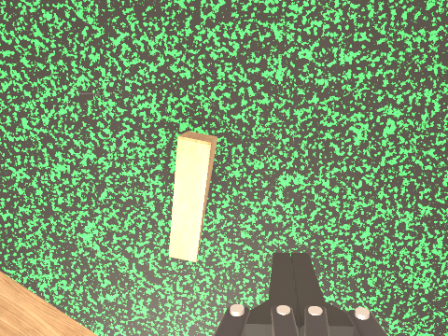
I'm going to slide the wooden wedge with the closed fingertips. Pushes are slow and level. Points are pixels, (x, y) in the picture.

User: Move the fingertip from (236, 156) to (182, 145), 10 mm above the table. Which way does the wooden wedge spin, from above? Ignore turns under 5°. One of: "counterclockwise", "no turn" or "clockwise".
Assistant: counterclockwise
